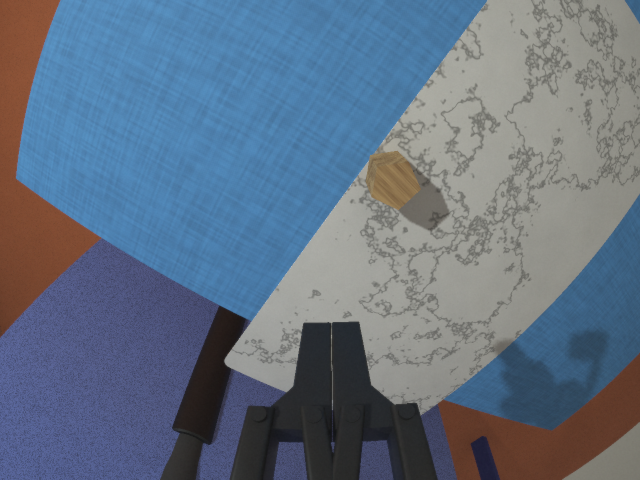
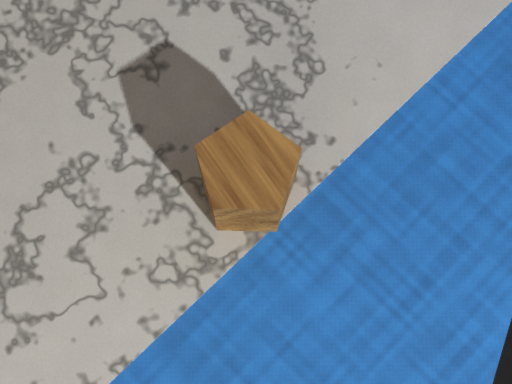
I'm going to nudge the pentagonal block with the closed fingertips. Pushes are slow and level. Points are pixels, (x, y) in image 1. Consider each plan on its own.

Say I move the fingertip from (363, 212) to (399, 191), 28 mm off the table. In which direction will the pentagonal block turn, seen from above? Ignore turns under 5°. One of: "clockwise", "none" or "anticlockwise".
anticlockwise

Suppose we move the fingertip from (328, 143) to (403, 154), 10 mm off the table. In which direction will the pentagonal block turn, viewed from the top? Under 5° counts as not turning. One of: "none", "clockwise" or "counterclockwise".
clockwise

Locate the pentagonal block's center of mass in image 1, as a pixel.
(390, 177)

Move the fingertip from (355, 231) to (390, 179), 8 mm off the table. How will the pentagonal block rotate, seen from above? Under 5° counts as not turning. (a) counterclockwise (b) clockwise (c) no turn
a
